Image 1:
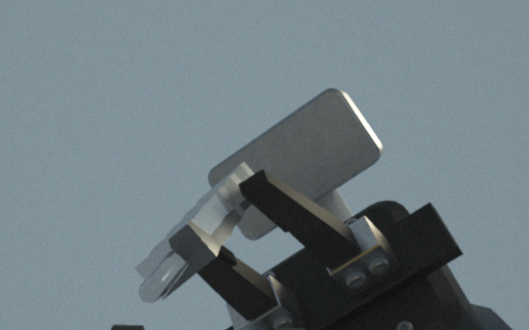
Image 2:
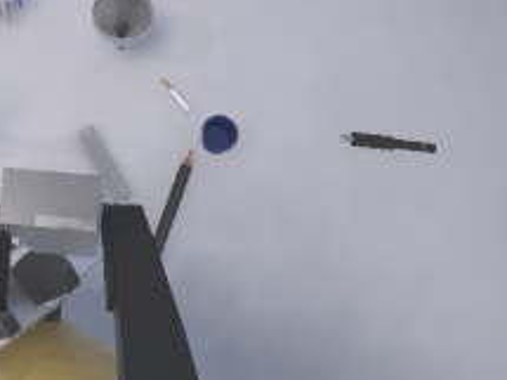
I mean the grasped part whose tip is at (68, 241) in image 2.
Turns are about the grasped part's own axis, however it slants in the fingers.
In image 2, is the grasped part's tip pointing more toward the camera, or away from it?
away
